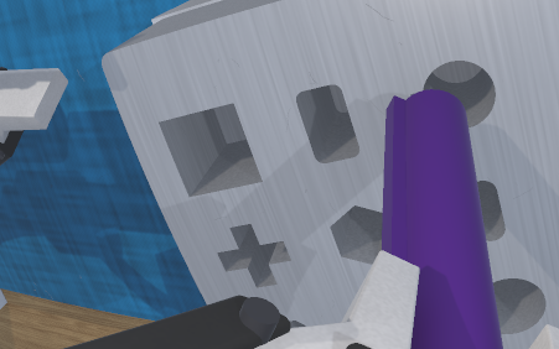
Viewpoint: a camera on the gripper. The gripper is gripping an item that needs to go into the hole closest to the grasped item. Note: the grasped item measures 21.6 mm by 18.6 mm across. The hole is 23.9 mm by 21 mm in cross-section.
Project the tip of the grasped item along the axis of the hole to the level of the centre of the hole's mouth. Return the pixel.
[432, 99]
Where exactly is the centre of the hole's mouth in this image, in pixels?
[459, 95]
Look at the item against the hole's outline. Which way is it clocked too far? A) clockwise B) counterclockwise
A
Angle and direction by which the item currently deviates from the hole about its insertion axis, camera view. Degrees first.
41° clockwise
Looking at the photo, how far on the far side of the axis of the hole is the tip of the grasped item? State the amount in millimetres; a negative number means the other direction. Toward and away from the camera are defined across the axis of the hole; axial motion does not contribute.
+1.1
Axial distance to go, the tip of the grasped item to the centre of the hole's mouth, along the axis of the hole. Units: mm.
13.9 mm
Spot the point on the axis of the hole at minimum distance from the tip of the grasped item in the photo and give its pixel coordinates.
[460, 113]
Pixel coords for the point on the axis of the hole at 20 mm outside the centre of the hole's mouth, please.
[461, 121]
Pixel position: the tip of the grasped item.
[431, 117]
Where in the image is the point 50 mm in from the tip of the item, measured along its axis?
[441, 249]
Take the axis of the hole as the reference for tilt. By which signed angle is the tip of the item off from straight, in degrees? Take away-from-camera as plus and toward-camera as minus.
-11°
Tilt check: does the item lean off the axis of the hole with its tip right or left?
Left
